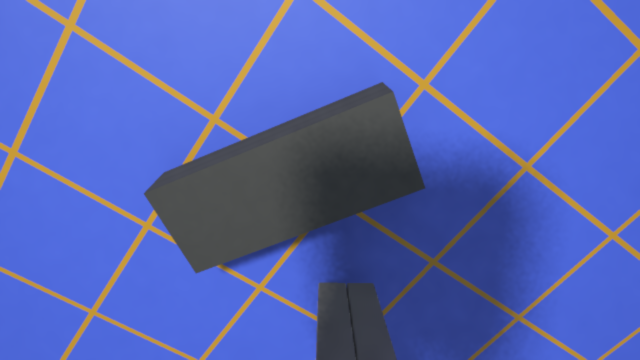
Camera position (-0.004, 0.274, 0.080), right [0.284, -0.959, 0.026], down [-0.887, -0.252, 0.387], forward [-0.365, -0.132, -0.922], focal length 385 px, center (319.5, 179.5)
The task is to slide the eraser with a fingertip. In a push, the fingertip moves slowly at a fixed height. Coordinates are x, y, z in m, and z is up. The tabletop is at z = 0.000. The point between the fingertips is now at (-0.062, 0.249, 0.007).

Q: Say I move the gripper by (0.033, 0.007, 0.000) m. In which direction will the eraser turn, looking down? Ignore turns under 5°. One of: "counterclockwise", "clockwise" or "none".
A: counterclockwise

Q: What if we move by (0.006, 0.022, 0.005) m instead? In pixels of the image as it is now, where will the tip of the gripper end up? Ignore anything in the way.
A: (256, 277)

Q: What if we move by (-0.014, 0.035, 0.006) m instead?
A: (180, 334)
